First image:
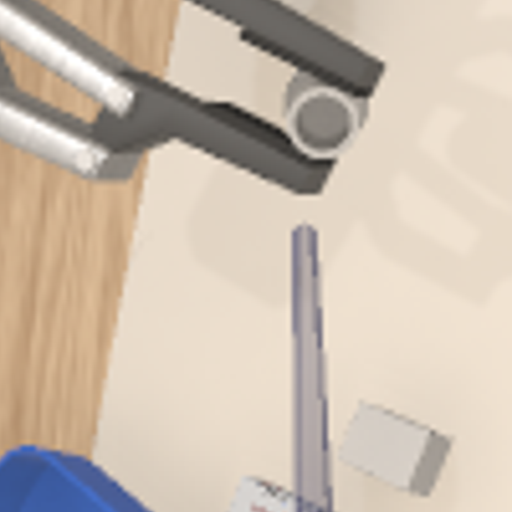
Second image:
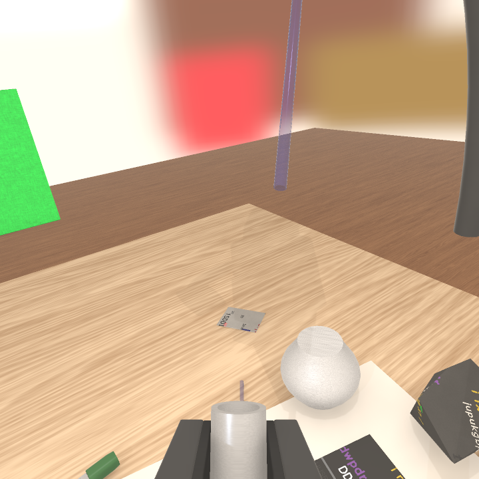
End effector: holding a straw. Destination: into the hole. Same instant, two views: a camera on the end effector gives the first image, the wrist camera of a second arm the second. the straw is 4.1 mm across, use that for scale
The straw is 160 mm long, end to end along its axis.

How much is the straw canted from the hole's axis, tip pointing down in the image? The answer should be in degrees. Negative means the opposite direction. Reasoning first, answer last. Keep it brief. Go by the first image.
Tip at (304, 235)
50 mm back along its center line: (308, 342)
If it were straight, that would be at (295, 289)
The difference has a component of 53.6 px down in the image
At about 7.16 px/mm, that's 53.6 / 7.16 = 7.5 mm
Its rear end leans asin(7.5 / 50) = 9° that way, so its tip points up in the image
Final answer: -9

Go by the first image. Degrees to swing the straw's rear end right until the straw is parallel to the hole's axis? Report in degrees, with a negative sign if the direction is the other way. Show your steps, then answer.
Tip at (304, 235)
50 mm back along its center line: (308, 342)
If it were straight, that would be at (295, 289)
The difference has a component of 12.7 px right
At about 7.35 px/mm, that's 12.7 / 7.35 = 1.7 mm
Its rear end leans asin(1.7 / 50) = 2° that way, so its tip points left
Final answer: -2

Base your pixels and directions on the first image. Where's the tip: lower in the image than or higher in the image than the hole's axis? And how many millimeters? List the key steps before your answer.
Tip at (304, 235), hole at (322, 123)
Gap along the axis ≈ 63.0 mm
Pushed straight in, it lands at (312, 190)
Its miss has a component of 66.8 px down in the image
Scale that way ≈ 4.91 px/mm
Offset = 66.8 / 4.91 = 13.6 mm
Final answer: lower, 13.6 mm

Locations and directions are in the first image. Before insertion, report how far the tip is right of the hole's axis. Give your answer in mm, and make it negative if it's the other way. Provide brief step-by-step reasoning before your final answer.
Tip at (304, 235), hole at (322, 123)
Gap along the axis ≈ 63.0 mm
Pushed straight in, it lands at (312, 190)
Its miss has a component of 10.5 px left
Scale that way ≈ 5.02 px/mm
Offset = 10.5 / 5.02 = 2.1 mm
Final answer: -2.1
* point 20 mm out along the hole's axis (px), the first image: (321, 131)
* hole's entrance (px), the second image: (238, 407)
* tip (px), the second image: (280, 188)
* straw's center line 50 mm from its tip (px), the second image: (291, 64)
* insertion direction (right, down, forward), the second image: [0.00, 0.97, -0.22]
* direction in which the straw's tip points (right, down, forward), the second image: [-0.12, 0.94, -0.32]
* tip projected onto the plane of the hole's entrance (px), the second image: (286, 403)
